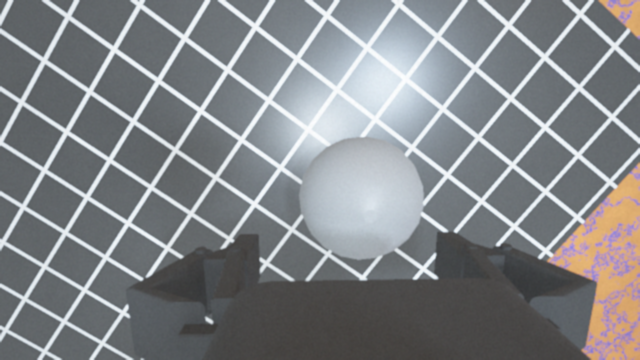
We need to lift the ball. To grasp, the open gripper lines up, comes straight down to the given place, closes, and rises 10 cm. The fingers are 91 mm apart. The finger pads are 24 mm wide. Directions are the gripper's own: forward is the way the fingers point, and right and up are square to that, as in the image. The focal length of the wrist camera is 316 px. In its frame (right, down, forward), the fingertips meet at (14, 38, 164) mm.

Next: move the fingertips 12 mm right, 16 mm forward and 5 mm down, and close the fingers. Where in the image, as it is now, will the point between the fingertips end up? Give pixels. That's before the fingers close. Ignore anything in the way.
(366, 249)

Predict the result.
It slips out of the fingers as they lift.

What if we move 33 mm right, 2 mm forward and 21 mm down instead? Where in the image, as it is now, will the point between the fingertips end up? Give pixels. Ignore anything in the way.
(407, 288)

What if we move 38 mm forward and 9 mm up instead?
(341, 215)
